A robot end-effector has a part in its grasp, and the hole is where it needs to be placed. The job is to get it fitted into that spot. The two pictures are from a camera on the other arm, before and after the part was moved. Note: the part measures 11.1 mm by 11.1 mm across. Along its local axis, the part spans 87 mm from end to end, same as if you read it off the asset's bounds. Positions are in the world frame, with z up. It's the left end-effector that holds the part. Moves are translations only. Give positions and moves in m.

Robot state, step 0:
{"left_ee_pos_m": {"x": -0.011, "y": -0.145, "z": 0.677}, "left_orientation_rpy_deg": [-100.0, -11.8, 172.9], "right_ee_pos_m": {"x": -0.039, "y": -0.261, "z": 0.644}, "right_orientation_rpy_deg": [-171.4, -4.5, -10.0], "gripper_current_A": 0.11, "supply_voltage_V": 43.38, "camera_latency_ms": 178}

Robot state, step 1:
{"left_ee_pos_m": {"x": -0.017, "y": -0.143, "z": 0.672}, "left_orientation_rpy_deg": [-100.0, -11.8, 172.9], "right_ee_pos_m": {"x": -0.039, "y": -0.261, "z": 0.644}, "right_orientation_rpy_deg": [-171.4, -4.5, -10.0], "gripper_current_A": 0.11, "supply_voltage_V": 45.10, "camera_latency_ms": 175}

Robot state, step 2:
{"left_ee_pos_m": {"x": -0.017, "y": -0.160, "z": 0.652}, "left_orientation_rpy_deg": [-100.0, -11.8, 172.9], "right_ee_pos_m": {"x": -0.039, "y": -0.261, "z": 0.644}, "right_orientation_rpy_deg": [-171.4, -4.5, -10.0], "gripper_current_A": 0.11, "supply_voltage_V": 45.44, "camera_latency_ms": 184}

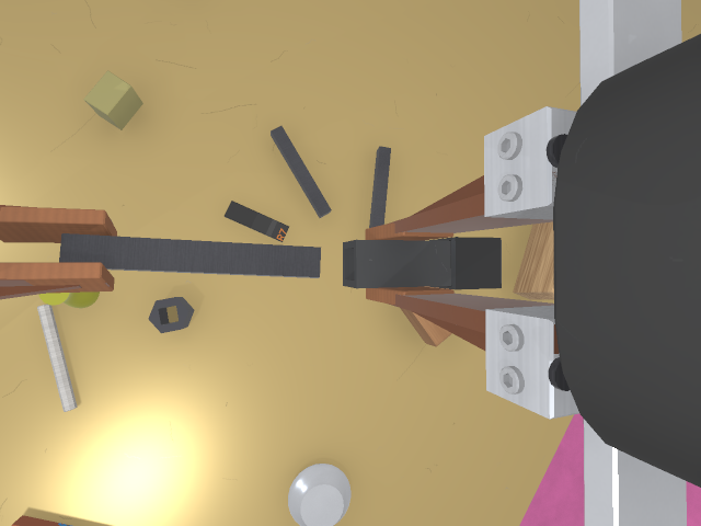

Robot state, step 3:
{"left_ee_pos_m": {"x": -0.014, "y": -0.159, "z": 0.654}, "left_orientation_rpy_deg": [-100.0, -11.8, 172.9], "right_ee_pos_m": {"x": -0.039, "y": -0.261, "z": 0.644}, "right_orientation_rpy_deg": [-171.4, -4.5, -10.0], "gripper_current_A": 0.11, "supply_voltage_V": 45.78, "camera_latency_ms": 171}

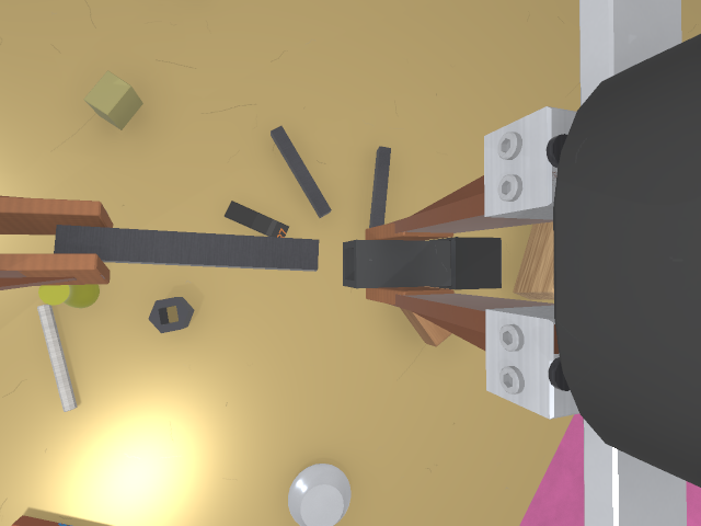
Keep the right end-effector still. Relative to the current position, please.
{"x": 0.000, "y": 0.000, "z": 0.000}
